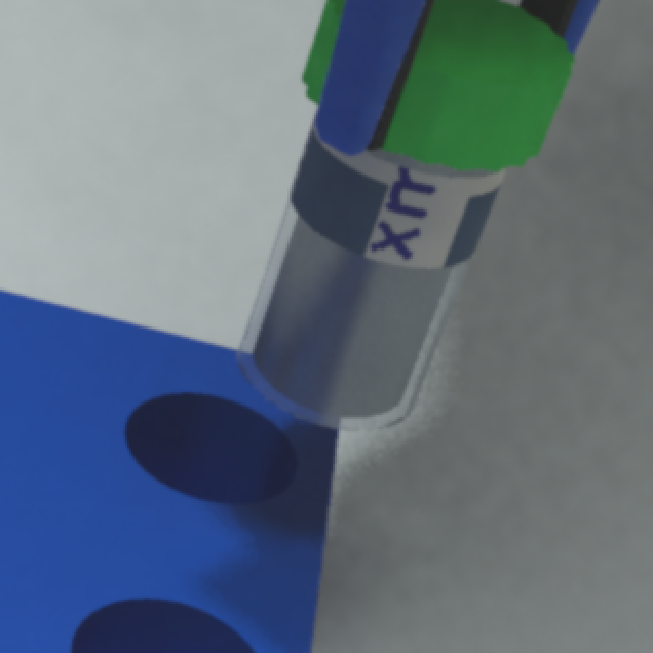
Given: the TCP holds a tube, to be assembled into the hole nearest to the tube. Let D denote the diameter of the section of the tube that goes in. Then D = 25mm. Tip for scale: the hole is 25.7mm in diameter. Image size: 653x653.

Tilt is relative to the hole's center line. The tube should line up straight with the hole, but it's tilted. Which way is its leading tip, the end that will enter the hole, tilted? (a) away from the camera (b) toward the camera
b
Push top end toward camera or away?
toward
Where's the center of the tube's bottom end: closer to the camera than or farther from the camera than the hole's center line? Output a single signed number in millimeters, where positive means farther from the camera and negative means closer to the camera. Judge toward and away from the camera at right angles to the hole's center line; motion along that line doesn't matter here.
-7
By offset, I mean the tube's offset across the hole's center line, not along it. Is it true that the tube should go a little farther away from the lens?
Yes
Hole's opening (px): [211, 446]
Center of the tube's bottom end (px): [324, 382]
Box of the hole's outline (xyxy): [124, 392, 297, 504]
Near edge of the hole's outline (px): [193, 497]
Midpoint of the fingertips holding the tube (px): [437, 115]
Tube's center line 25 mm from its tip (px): [380, 223]
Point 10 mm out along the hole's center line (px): [227, 392]
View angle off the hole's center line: 54°
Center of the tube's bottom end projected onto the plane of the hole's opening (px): [285, 498]
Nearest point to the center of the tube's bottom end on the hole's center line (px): [246, 331]
